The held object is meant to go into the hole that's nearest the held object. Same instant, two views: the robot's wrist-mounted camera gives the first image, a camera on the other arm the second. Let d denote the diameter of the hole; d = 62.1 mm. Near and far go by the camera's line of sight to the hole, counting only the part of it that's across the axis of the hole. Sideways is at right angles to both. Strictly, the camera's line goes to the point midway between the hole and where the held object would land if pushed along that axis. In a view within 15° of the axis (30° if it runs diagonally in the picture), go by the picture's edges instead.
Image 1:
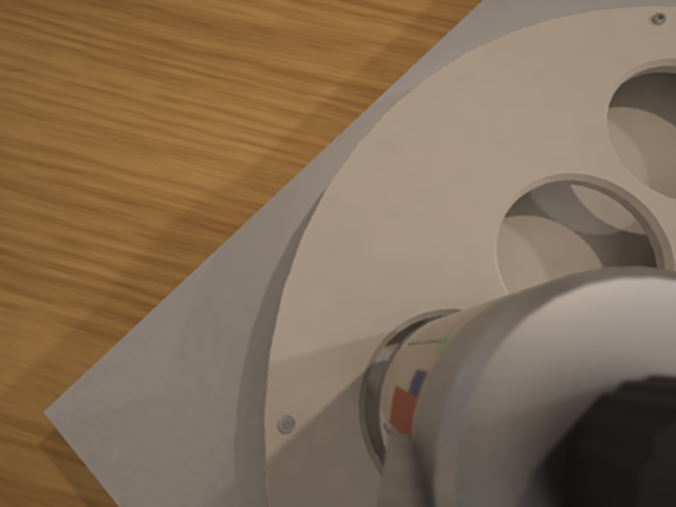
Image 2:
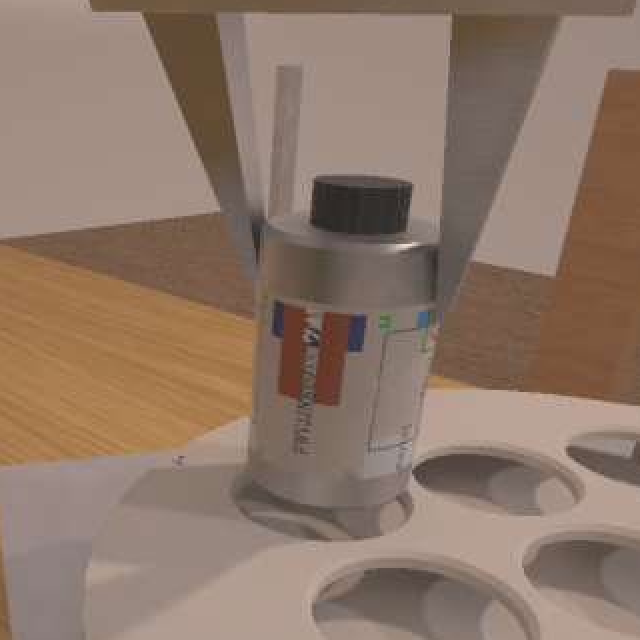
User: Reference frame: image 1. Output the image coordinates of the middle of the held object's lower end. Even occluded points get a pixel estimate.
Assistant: [467, 407]

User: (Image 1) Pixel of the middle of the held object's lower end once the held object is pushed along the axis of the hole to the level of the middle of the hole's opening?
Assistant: [459, 404]

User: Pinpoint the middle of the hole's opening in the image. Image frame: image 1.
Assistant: [457, 408]

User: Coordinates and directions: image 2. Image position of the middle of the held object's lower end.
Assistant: [326, 473]

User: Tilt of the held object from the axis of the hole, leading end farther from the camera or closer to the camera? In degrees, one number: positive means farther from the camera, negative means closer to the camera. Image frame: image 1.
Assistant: 0

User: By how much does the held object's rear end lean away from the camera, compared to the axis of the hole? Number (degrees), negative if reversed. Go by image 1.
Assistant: 0

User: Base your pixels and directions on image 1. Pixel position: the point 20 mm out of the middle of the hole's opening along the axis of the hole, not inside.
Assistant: [477, 417]

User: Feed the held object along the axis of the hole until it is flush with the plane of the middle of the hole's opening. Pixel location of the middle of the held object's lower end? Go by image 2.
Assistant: [324, 493]

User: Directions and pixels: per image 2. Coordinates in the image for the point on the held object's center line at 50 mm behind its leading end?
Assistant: [344, 333]

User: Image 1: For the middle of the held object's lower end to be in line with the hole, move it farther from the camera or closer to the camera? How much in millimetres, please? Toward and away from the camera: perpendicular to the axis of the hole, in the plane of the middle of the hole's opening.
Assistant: Closer, 0.2 mm

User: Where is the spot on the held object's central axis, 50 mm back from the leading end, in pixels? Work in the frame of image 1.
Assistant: [546, 442]

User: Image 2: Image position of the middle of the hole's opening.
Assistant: [321, 494]

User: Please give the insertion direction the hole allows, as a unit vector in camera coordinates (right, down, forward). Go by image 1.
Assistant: [0.00, 0.25, 0.97]

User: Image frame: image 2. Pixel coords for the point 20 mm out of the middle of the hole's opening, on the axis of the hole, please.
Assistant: [327, 443]

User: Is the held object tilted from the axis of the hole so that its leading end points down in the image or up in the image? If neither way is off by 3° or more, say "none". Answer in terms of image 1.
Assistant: none

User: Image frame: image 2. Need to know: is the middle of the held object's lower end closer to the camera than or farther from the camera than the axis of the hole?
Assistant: Farther

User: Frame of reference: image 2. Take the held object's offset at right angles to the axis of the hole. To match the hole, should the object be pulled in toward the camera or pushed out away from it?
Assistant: Pulled in
